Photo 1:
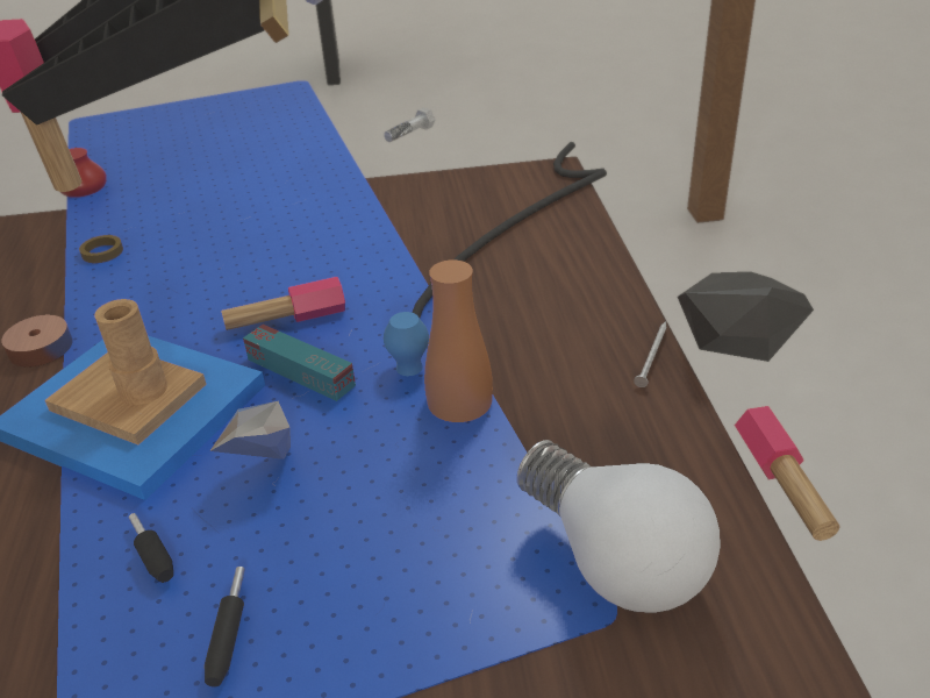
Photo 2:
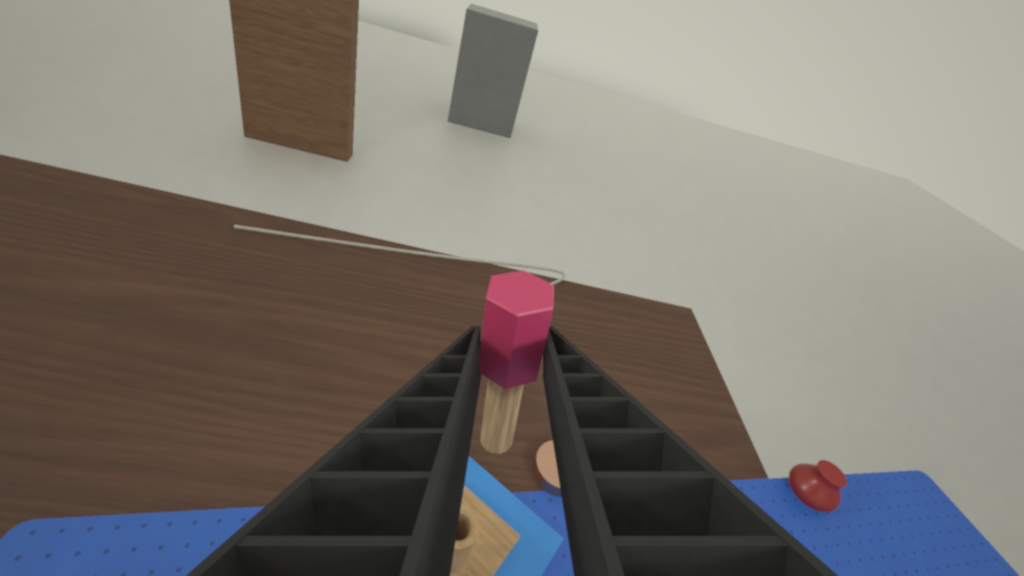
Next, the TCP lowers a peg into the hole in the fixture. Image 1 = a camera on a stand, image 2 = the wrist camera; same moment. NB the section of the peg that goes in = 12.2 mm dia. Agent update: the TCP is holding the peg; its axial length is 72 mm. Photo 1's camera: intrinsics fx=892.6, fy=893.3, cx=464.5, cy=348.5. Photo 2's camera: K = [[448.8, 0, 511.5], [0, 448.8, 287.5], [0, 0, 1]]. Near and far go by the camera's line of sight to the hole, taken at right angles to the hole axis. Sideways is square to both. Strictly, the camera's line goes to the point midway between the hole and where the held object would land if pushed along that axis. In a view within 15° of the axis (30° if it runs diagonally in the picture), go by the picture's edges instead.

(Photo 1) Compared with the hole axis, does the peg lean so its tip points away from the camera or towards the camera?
away
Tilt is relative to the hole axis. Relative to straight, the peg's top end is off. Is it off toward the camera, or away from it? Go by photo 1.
toward
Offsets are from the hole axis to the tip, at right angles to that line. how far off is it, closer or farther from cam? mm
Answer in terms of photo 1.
farther, 3 mm
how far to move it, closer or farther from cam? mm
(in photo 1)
closer, 3 mm
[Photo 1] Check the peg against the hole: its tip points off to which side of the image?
Right
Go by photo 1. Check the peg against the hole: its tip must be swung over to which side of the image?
Left
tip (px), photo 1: (67, 183)
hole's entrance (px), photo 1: (116, 310)
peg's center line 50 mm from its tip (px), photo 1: (24, 81)
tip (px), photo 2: (496, 439)
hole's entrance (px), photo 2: (458, 525)
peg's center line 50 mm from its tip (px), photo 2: (512, 345)
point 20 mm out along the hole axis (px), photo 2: (466, 505)
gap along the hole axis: 68 mm
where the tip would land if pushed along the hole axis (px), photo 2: (463, 520)
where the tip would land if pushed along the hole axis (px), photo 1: (111, 309)
